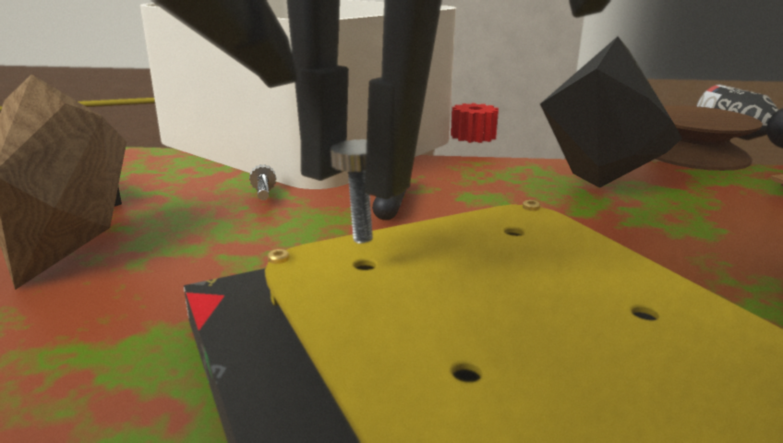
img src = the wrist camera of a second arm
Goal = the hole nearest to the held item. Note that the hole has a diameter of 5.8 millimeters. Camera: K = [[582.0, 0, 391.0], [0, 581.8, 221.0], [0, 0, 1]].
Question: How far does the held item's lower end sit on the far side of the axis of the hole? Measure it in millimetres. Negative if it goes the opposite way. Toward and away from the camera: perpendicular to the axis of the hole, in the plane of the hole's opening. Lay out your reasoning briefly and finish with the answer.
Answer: Lower end at [363, 239], hole at [365, 264]
Gap along the axis ≈ 7.6 mm
Pushed straight in, it lands at [363, 266]
Its miss has a component of 2.0 px towards the camera
Scale that way ≈ 1.87 px/mm
Offset = 2.0 / 1.87 = 1.1 mm
Answer: -1.1
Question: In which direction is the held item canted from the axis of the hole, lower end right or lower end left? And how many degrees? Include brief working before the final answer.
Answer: Lower end at [363, 239]
20 mm back along its center line: [357, 163]
If it were straight, that would be at [362, 162]
The difference has a component of 5.1 px left
At about 4.27 px/mm, that's 5.1 / 4.27 = 1.2 mm
Its rear end leans asin(1.2 / 20) = 3° that way, so its lower end points right
Answer: 3 degrees right
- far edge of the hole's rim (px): [365, 258]
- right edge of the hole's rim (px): [376, 264]
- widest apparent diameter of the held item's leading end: 19 px
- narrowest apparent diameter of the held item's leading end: 8 px
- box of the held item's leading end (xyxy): [353, 235, 372, 243]
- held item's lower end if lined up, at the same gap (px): [364, 237]
